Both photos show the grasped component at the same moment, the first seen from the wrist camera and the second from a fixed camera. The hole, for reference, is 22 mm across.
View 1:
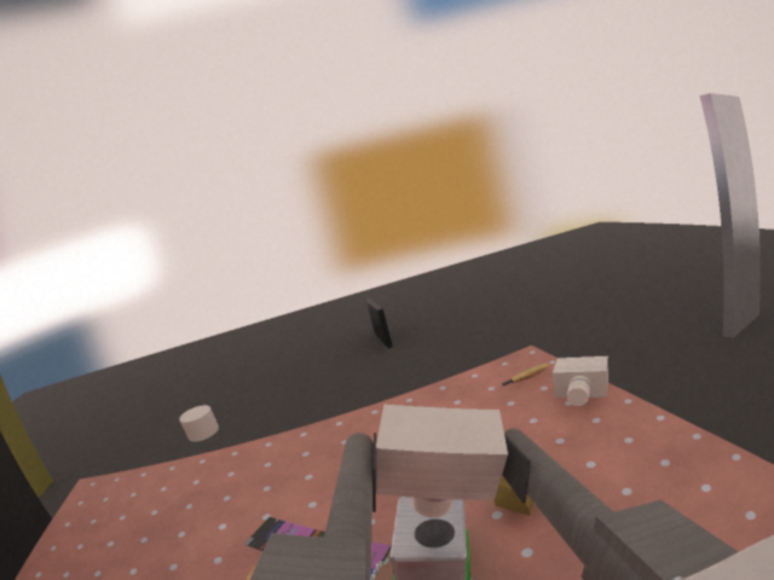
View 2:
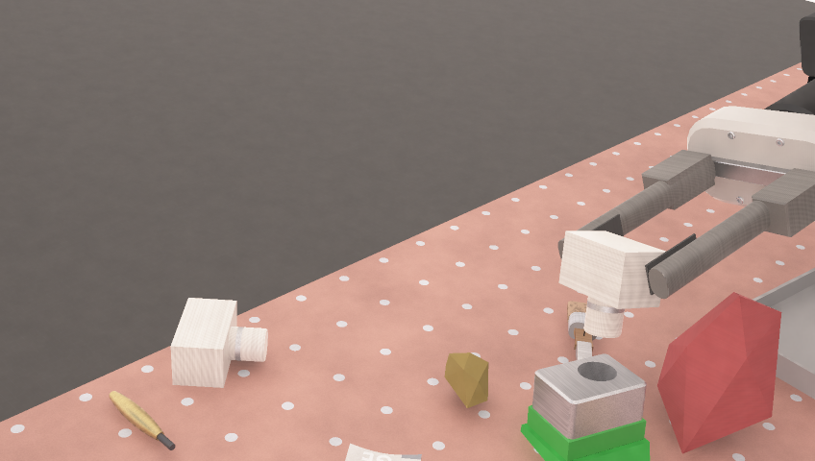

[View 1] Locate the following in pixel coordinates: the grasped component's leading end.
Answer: [432, 502]
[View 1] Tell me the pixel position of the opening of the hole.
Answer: [434, 532]
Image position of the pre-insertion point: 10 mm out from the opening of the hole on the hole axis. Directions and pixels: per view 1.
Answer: [433, 521]
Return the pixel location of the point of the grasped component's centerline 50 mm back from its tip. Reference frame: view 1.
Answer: [441, 432]
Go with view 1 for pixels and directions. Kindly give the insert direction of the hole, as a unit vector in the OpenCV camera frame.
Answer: [0.10, 0.97, 0.23]
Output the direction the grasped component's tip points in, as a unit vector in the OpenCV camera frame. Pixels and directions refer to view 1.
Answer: [-0.01, 0.92, 0.38]
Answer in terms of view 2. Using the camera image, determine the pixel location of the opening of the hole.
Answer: [597, 371]
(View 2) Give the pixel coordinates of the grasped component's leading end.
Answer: [602, 332]
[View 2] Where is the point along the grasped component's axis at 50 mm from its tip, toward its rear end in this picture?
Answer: [614, 244]
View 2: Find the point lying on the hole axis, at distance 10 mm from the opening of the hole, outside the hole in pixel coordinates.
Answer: [598, 355]
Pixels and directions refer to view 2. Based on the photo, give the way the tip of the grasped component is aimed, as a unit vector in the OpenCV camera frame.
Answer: [-0.09, 0.98, 0.19]
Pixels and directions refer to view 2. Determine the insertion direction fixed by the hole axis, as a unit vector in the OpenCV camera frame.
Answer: [-0.02, 0.93, 0.36]
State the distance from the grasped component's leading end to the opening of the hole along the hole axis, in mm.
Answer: 24.6 mm
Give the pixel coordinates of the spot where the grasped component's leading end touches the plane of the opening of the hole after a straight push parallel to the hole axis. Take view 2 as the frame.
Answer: [598, 371]
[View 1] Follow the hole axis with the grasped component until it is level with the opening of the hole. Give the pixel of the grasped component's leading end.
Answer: [433, 533]
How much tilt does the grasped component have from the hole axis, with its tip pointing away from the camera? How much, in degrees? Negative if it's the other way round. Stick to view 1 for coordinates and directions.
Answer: 9
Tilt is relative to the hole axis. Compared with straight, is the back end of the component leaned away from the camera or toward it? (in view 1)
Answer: Toward the camera
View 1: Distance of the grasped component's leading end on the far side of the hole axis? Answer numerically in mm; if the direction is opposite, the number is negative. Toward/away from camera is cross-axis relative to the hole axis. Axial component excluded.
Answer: -0.4
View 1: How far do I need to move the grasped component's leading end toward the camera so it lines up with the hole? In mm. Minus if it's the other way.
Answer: -0.4
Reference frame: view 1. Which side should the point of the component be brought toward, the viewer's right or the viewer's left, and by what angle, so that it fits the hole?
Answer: The viewer's right, 7°
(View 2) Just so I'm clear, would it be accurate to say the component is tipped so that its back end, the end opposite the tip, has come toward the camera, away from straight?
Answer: No
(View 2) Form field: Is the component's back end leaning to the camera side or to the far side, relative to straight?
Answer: The back end leans 11° to the far side.
